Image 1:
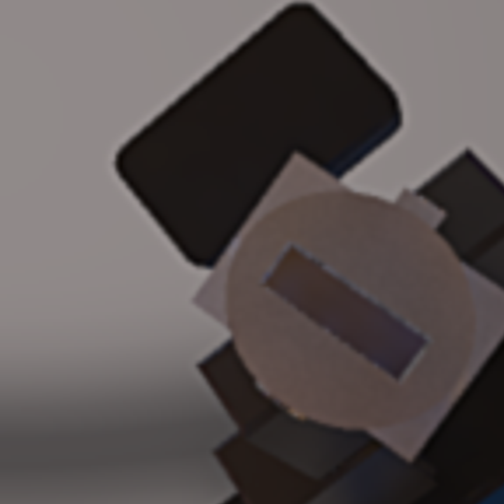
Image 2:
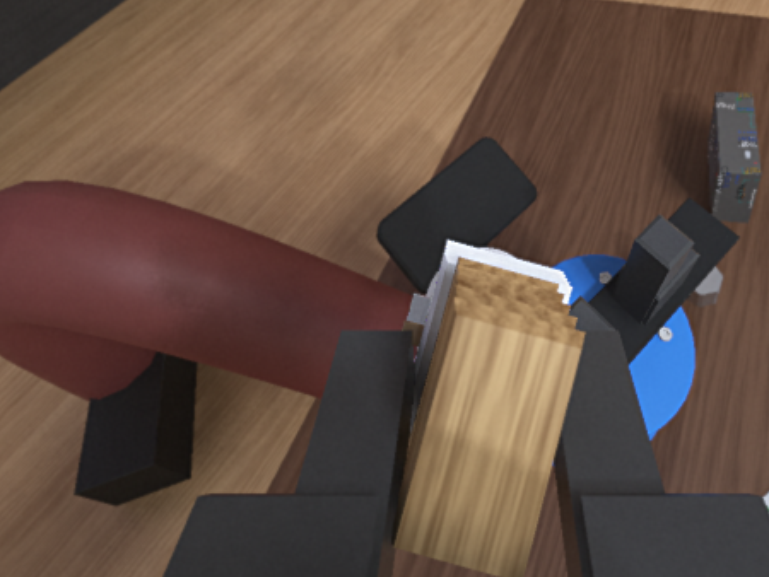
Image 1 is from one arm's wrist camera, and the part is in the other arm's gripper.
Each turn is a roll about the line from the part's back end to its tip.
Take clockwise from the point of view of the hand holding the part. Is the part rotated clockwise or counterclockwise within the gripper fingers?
clockwise

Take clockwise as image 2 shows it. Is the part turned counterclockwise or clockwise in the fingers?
clockwise

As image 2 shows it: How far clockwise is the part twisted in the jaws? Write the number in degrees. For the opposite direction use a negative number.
15

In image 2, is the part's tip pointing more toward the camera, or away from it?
away
